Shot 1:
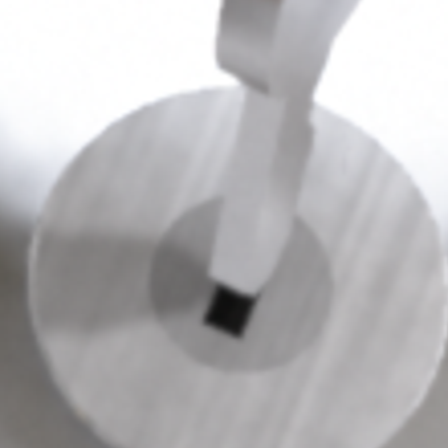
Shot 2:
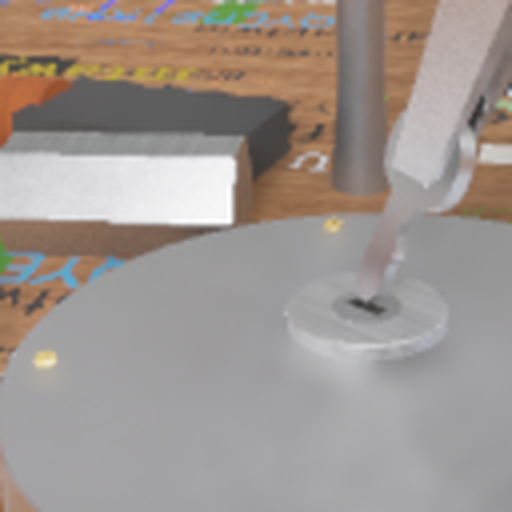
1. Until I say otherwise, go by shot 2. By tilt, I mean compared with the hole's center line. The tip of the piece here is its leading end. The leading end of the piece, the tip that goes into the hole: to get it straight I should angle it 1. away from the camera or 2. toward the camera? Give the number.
2

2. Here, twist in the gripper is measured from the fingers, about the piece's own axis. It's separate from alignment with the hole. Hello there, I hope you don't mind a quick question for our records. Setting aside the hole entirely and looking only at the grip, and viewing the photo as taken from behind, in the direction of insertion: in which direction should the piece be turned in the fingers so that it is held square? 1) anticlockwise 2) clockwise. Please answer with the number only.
1

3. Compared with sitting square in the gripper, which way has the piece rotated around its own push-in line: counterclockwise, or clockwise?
It has rotated clockwise, by 29 degrees.

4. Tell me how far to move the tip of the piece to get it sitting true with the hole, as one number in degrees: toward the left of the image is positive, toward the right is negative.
-21°

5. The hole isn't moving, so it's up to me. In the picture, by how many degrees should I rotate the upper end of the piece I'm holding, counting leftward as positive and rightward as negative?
21°

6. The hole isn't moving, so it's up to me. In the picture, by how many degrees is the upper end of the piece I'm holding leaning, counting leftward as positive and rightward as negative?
-21°

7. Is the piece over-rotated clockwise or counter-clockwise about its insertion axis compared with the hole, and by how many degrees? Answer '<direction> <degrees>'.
clockwise 12
